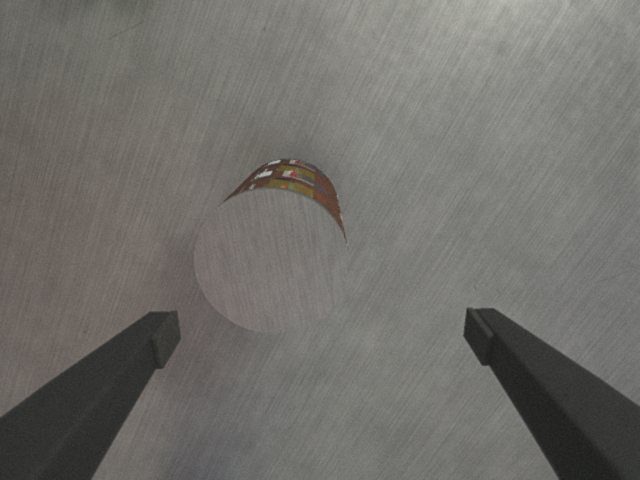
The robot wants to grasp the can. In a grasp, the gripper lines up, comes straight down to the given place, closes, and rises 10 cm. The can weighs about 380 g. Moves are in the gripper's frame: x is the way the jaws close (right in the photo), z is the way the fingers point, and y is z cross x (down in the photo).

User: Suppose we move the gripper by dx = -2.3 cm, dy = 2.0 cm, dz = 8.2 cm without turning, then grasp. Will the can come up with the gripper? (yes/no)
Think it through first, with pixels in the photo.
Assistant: Open fingertips: [192, 275] and [358, 273]
Their height above the table: 9.8 cm
Way in: clear.
The fingers overlap it by 1.2 cm from their tips.
Width at the pads: 7.2 cm
Once gripped, the pads press on it about 10° from head-on.
Weight: about 380 g
Center of mass: [282, 231], 1.0 cm horizontally from the middle of where it's gripped
The pads can hold that.
Answer: yes

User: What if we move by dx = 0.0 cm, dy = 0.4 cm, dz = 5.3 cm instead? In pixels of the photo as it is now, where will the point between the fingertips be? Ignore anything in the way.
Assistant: [321, 267]

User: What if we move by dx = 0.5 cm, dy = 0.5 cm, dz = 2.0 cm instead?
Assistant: [334, 304]
